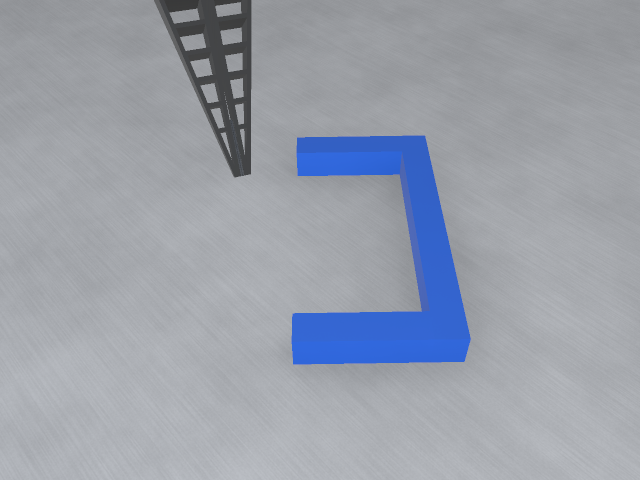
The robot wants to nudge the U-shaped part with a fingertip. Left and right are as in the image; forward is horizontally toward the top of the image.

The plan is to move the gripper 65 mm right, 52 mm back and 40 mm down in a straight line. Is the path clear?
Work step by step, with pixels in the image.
Path of the gripper's tip: [242, 175] to [372, 304]
Height above the table: 47 mm to 7 mm
Nothing is in the way.
Answer: Yes.
